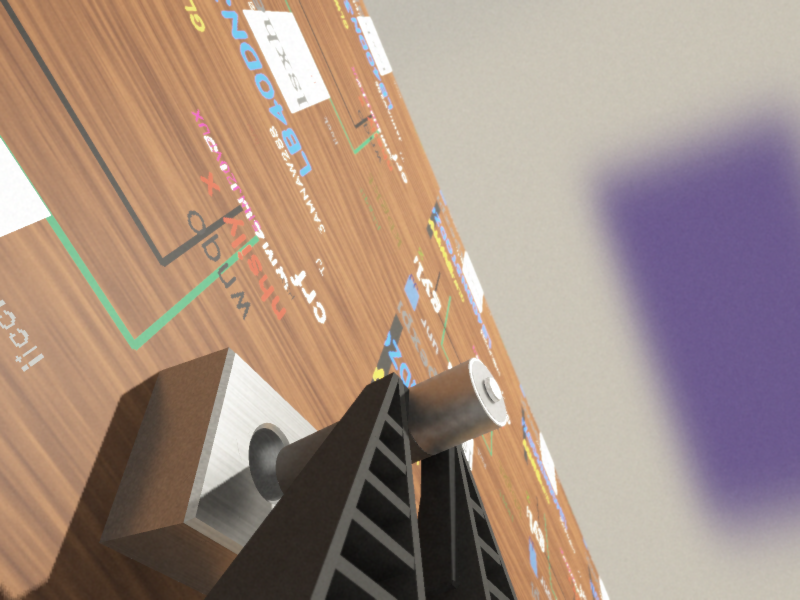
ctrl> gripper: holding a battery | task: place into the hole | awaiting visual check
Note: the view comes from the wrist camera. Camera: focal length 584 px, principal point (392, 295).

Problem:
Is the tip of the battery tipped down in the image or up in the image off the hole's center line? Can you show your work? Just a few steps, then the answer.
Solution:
Tip at (296, 476)
50 mm back along its center line: (489, 390)
If it were straight, that would be at (508, 423)
The difference has a component of 35.8 px up in the image
At about 5.2 px/mm, that's 35.8 / 5.2 = 6.9 mm
Its back end leans asin(6.9 / 50) = 8° that way, so its tip points down in the image
Answer: down
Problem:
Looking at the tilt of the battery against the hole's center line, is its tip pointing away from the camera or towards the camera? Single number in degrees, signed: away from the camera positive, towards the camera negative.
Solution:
+7
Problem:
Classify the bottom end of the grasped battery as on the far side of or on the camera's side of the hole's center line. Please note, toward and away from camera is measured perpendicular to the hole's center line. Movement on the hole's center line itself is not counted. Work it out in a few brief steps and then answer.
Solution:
Tip at (296, 476), hole at (273, 462)
Gap along the axis ≈ 8.2 mm
Pushed straight in, it lands at (266, 483)
Its miss has a component of 10.8 px towards the camera
Scale that way ≈ 2.44 px/mm
Offset = 10.8 / 2.44 = 4.4 mm
Answer: camera's side
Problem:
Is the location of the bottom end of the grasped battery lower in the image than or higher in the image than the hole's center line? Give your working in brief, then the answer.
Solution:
Tip at (296, 476), hole at (273, 462)
Gap along the axis ≈ 8.2 mm
Pushed straight in, it lands at (266, 483)
Its miss has a component of 18.7 px down in the image
Scale that way ≈ 4.39 px/mm
Offset = 18.7 / 4.39 = 4.3 mm
Answer: lower
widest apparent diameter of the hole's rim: 74 px
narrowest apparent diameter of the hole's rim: 40 px
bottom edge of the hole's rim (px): (280, 499)
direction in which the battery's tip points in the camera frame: [-0.81, 0.45, 0.37]
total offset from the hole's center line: 6.1 mm
